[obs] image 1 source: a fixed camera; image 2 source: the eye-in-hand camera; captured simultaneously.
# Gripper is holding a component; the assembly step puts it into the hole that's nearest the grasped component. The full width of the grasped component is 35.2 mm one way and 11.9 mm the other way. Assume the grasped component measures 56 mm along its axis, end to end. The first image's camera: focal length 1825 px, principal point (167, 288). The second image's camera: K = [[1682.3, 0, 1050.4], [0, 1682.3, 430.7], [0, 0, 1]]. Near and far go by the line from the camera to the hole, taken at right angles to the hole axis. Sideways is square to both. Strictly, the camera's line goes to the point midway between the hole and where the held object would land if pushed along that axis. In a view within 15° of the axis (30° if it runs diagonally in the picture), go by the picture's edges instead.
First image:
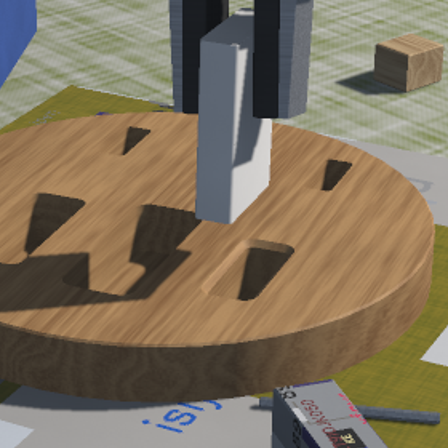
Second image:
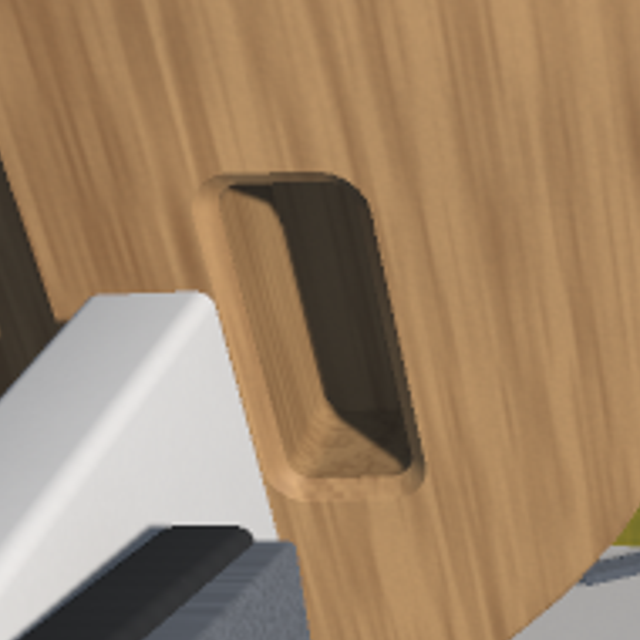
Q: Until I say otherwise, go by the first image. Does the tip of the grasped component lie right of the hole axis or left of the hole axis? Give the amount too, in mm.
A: left, 5.4 mm

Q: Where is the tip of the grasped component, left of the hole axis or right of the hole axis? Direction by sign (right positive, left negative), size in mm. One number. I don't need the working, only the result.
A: -5.4

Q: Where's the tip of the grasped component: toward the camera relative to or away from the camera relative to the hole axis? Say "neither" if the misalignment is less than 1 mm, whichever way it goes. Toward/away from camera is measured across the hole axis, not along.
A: away

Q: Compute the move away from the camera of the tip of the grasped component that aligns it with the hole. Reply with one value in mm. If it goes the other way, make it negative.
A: -2.4

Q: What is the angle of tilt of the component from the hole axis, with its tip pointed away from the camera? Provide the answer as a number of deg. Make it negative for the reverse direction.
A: -1

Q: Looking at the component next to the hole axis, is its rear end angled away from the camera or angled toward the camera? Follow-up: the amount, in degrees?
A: away, 1°
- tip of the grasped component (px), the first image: (232, 200)
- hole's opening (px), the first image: (248, 268)
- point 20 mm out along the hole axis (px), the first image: (250, 210)
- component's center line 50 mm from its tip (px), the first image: (239, 44)
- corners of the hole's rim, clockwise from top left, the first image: (248, 240), (290, 248), (248, 298), (204, 290)
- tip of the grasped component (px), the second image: (192, 452)
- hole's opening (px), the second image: (315, 346)
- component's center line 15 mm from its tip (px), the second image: (138, 536)
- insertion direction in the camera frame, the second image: [-0.09, -0.53, 0.84]
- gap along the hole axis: 22.1 mm
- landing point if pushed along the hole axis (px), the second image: (259, 345)
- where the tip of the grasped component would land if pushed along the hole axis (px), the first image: (231, 264)
